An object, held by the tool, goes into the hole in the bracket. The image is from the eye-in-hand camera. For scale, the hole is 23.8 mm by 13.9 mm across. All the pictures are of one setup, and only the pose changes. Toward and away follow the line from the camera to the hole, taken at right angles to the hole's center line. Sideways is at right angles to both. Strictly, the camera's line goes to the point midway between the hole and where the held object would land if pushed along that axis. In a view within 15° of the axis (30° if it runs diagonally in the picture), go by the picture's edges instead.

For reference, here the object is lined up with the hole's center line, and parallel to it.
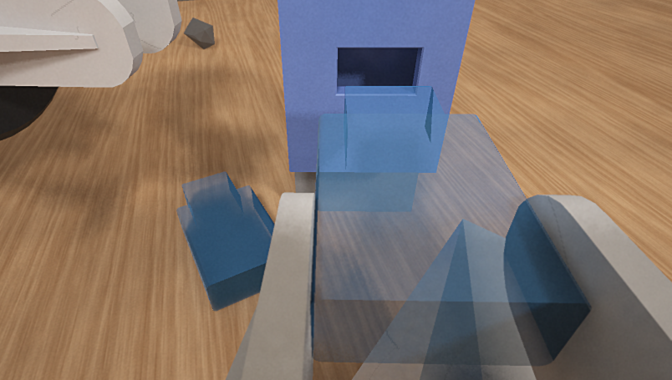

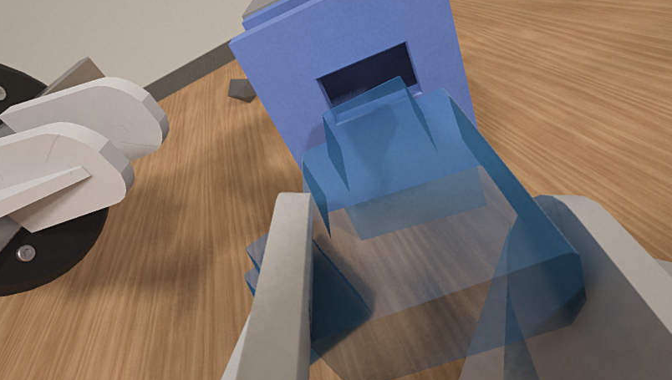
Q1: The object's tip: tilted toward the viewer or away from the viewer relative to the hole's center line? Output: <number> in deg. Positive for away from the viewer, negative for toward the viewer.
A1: 1
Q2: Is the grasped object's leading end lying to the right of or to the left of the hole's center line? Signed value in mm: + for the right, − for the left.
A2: -1.2
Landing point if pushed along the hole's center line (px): (366, 101)
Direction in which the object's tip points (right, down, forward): [-0.06, -0.60, 0.80]

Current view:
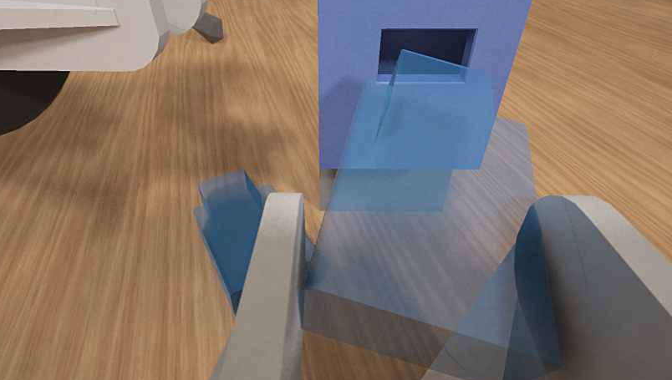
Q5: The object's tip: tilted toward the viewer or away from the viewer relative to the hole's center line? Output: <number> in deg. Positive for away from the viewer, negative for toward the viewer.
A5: -1
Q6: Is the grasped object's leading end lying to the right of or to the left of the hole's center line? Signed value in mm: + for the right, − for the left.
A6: 0.2
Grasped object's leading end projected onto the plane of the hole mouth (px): (425, 58)
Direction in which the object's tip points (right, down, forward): [0.24, -0.74, 0.63]

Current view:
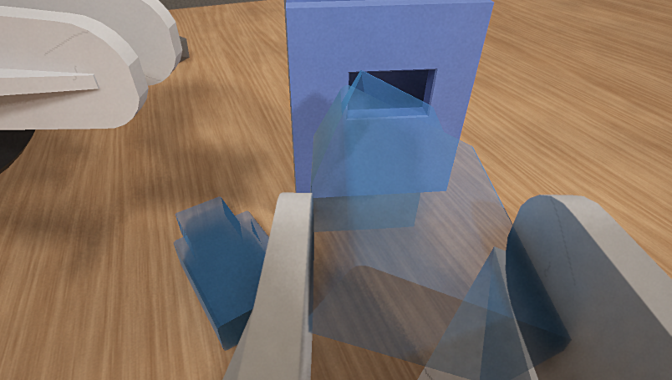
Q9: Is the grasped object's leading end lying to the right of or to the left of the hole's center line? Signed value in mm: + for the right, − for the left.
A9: -2.2
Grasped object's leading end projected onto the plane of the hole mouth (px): (376, 84)
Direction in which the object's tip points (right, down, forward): [0.02, -0.63, 0.77]

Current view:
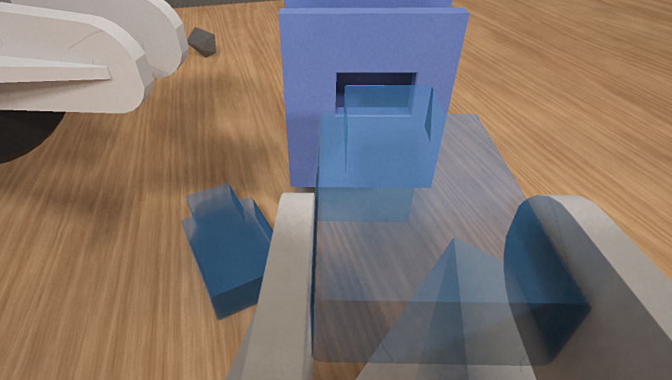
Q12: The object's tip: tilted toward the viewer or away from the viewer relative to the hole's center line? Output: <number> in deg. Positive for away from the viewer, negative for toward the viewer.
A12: 0
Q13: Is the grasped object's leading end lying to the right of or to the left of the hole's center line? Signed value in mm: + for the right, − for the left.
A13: 2.4
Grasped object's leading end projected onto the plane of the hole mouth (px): (377, 70)
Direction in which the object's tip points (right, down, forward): [0.02, -0.64, 0.77]

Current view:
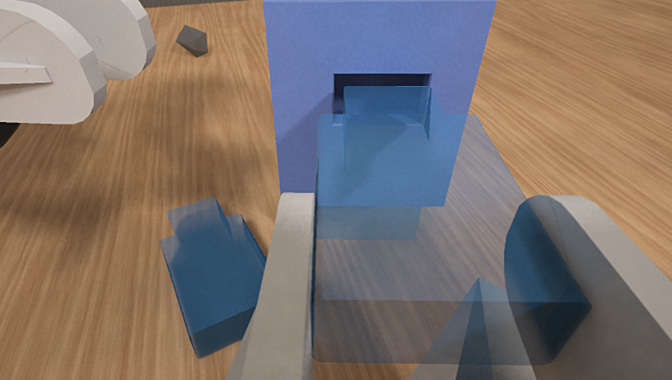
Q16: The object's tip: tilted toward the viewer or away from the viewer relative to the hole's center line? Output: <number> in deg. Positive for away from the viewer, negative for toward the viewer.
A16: 0
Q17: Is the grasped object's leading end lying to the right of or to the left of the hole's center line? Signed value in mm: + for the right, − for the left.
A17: 0.9
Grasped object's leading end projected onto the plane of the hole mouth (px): (383, 99)
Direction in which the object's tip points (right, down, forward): [0.02, -0.63, 0.78]

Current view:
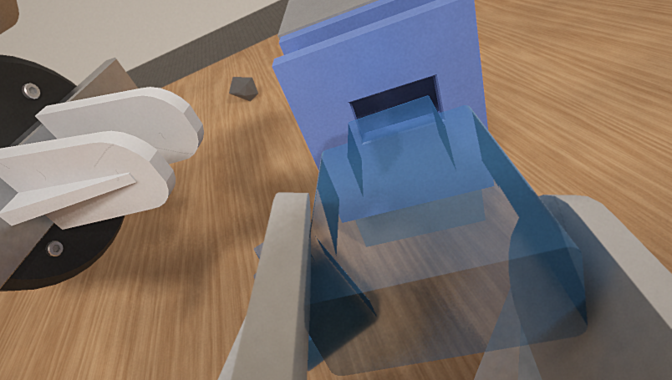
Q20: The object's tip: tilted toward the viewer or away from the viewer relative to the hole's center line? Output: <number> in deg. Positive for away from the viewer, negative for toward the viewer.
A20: 9
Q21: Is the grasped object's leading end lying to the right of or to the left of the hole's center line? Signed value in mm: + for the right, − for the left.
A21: -2.0
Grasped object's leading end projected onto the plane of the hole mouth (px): (388, 108)
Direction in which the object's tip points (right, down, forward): [0.08, -0.52, 0.85]

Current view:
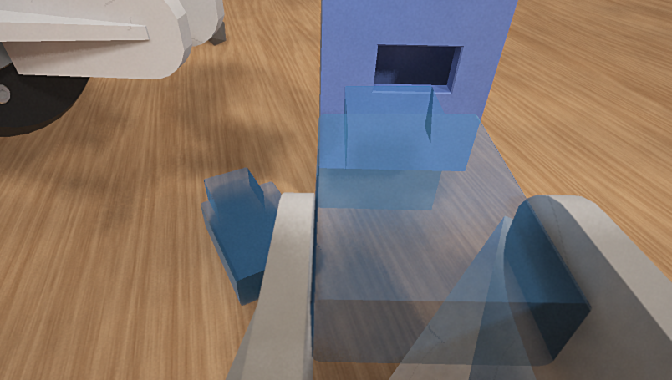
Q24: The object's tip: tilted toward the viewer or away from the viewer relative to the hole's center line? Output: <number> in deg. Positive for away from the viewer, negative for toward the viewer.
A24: 0
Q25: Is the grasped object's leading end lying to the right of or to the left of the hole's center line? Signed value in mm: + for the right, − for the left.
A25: -10.4
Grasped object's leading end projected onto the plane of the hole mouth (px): (377, 70)
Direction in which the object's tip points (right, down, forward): [0.02, -0.63, 0.77]
